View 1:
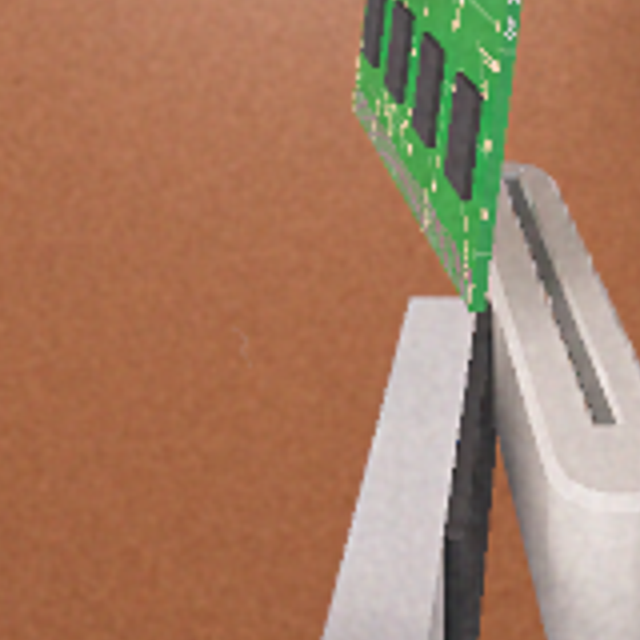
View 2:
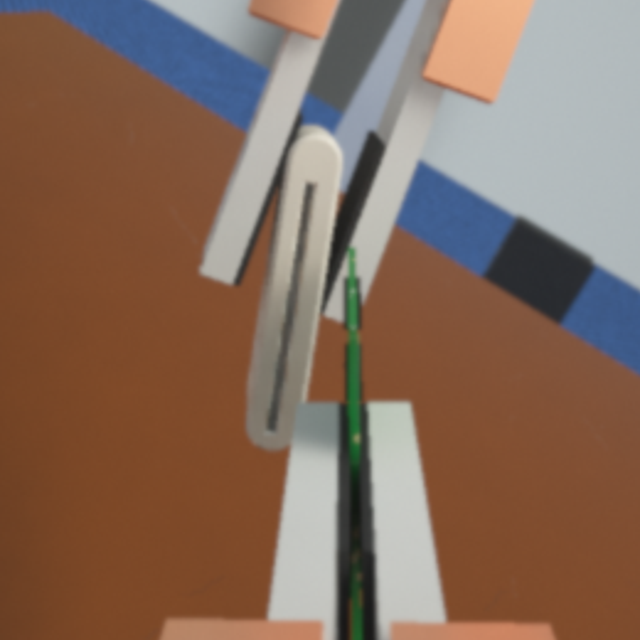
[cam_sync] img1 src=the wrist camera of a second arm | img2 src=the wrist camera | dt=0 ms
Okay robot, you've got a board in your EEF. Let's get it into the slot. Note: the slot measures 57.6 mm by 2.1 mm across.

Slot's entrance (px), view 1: x=549, y=274
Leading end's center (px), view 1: x=407, y=194
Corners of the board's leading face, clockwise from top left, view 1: x=353, y=112, x=364, y=112, x=481, y=309, x=467, y=310
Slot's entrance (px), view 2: x=290, y=308
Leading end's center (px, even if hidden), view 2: x=353, y=374
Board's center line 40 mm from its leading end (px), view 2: x=354, y=474
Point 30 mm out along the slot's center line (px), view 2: x=299, y=366
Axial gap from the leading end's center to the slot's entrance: 6 mm
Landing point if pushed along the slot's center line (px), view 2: x=349, y=363
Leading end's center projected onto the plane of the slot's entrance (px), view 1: x=407, y=242

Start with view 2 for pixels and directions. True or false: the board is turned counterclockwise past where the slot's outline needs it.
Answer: True

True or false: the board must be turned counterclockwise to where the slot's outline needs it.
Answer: False

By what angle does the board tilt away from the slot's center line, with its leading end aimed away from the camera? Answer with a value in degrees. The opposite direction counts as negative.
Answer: 3

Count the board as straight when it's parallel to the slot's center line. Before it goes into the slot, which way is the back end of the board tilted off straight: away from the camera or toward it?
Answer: The back end is tilted 3° toward the camera.

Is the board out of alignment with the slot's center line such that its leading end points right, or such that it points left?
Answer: Right

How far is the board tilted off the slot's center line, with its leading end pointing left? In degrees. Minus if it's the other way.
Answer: -7

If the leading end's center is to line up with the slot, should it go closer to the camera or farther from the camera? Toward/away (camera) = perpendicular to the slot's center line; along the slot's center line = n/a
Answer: Closer

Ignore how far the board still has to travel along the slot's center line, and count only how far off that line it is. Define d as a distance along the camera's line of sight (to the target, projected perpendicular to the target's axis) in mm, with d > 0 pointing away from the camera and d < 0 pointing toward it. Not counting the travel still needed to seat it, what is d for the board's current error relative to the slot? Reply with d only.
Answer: 16
